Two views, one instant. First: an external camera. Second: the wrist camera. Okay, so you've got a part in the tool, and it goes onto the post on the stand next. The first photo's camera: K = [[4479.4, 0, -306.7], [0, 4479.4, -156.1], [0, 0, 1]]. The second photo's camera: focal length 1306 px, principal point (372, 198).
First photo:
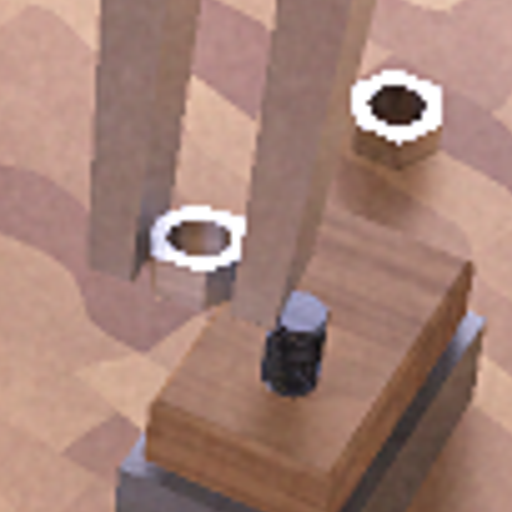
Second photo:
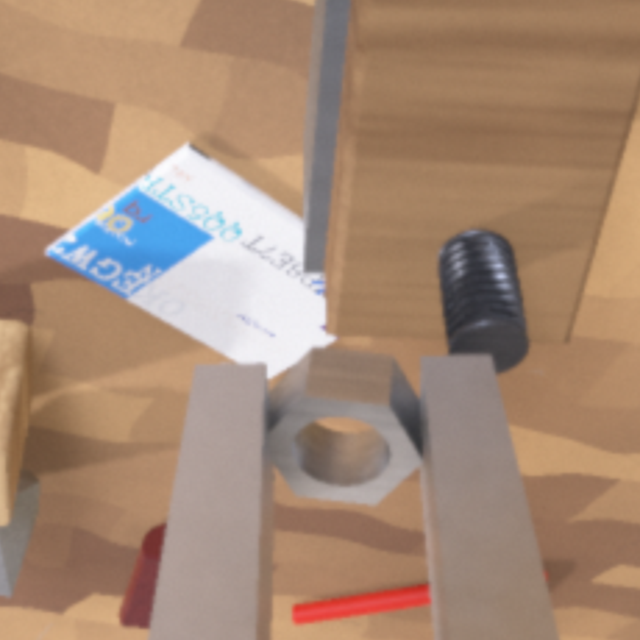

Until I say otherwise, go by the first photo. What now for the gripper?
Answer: Swing the part's tail end 5° right and 8° toward the camera, pivoting on its leading end. Move the part 13.8 mm right. Then slide it straight on.
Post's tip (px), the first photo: (299, 311)
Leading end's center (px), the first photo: (198, 279)
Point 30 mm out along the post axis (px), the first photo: (324, 148)
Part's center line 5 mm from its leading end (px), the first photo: (199, 248)
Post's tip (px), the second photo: (489, 350)
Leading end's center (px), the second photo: (347, 398)
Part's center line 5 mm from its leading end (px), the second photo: (342, 437)
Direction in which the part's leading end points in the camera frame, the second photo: [0.07, -0.58, 0.81]
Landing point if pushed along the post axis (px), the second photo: (346, 376)
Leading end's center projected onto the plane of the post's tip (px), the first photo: (196, 293)
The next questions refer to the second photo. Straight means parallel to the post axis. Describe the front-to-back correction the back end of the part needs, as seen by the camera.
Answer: Leaning away from the camera
